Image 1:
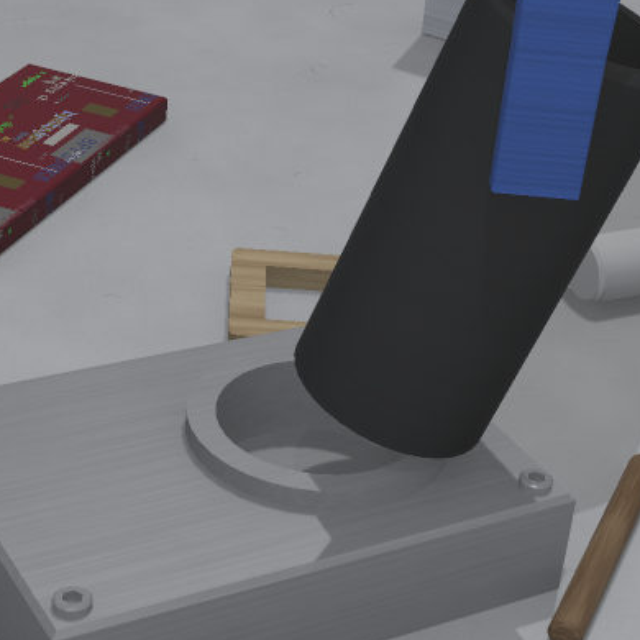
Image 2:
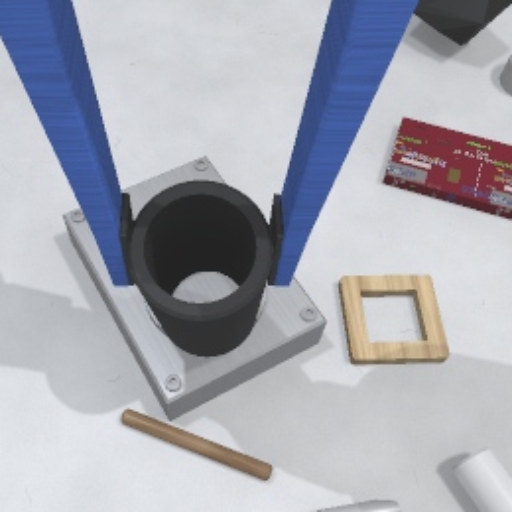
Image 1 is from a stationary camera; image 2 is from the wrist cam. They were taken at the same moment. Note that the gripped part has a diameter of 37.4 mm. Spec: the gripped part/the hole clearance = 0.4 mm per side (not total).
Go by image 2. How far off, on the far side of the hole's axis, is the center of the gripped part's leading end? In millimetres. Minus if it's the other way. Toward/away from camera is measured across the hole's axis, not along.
-12.0
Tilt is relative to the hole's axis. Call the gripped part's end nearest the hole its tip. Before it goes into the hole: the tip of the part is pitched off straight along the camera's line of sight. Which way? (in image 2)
Away from the lens
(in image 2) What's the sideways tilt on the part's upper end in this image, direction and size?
Left, 2°
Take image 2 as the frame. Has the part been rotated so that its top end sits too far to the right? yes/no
no
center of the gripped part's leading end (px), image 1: (389, 389)
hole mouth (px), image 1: (320, 414)
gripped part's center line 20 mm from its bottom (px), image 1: (435, 302)
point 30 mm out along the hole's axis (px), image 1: (336, 269)
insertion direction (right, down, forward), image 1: [-0.12, 0.85, 0.52]
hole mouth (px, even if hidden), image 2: (204, 288)
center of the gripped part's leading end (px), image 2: (207, 307)
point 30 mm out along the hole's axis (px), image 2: (205, 245)
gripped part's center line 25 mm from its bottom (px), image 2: (205, 293)
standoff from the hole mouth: 5.8 mm
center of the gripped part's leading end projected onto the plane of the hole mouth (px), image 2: (207, 315)
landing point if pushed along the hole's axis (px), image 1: (386, 416)
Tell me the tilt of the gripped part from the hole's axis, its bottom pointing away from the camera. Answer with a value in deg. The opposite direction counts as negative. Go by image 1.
1
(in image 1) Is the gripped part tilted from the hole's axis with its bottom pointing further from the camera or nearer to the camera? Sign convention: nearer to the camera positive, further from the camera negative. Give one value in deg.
-1
